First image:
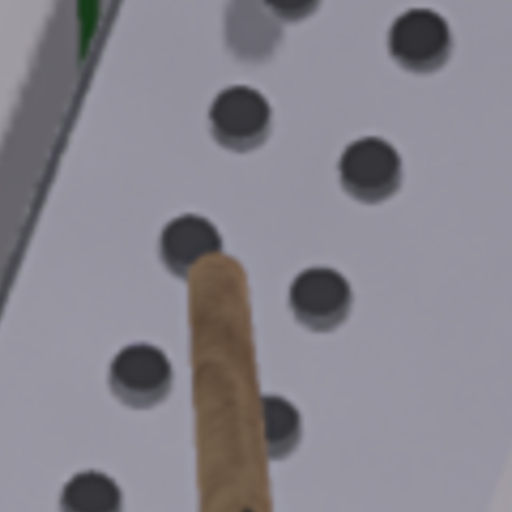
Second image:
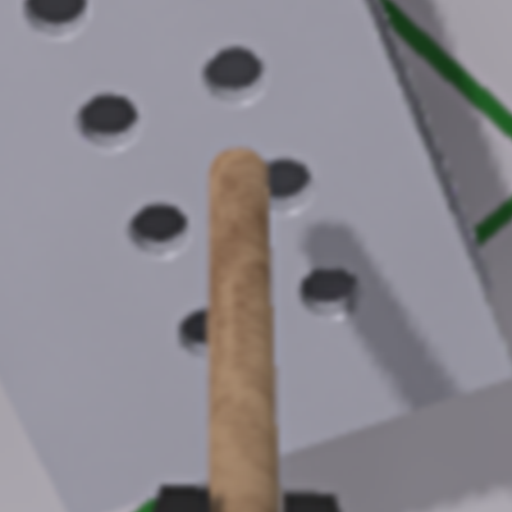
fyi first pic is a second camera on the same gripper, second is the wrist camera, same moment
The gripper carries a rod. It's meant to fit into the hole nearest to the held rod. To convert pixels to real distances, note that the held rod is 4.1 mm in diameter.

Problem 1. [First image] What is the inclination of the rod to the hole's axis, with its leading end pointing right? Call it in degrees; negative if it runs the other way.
-1.3

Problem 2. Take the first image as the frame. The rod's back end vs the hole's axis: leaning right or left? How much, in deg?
Right, 1.3°

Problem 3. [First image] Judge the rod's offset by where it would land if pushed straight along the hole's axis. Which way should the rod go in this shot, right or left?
It should go left.

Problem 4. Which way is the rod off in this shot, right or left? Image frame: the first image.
It's off to the right.

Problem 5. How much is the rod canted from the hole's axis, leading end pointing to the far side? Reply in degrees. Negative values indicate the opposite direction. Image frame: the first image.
-1.4

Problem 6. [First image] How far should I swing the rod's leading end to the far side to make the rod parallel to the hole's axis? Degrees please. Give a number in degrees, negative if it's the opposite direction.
1.4

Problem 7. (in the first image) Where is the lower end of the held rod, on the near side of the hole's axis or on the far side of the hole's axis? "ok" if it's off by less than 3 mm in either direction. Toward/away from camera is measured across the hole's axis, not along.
ok

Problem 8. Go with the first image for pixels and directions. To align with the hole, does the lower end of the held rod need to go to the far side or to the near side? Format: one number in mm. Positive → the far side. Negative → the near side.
1.6

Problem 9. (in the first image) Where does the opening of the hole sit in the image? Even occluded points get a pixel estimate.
(190, 246)

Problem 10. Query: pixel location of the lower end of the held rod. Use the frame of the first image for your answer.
(217, 282)

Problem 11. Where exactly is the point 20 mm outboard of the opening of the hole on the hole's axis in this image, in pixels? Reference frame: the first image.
(191, 373)

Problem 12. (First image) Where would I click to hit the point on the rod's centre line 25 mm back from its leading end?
(233, 475)

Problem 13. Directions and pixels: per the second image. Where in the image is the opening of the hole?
(235, 77)

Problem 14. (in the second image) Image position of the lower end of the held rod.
(238, 173)

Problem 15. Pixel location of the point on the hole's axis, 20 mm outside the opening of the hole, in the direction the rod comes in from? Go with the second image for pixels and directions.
(247, 214)

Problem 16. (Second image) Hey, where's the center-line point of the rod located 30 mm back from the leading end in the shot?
(242, 418)

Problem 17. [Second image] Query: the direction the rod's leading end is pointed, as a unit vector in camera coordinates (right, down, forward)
[0.05, -0.43, 0.90]

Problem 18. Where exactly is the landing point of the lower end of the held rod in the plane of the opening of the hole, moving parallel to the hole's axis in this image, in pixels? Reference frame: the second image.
(232, 106)

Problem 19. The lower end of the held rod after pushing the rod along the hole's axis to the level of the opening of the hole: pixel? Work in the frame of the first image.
(215, 224)

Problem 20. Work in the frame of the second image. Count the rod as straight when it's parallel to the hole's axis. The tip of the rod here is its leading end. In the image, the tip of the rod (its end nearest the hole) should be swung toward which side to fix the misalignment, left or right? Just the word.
left

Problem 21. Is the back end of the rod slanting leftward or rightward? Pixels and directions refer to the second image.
It slants leftward.
